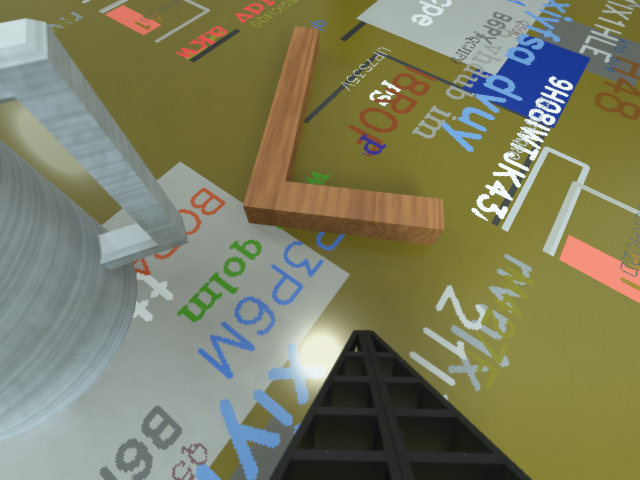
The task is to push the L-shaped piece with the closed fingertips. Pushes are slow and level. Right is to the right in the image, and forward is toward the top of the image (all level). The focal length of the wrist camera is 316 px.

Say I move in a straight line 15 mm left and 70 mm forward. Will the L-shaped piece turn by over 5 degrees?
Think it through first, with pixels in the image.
The push goes from [362, 336] to [321, 184].
In the image, it goes mostly up.
The center of mass is at [310, 142].
The push's line passes through the center of mass.
Pushing up, through the center of mass, slides it with almost no turn.
Answer: No
